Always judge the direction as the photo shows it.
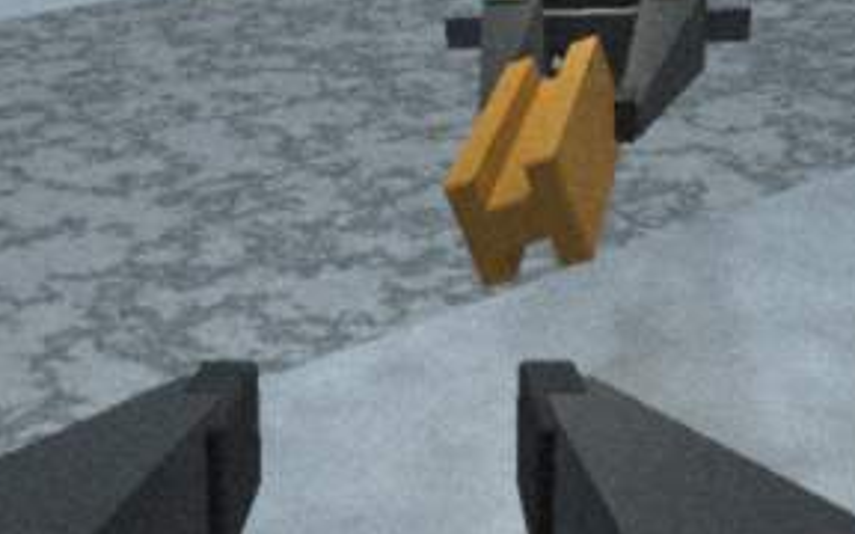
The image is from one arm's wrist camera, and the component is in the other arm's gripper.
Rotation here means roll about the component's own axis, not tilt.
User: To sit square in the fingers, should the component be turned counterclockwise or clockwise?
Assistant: clockwise
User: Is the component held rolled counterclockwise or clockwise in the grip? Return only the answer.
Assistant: counterclockwise
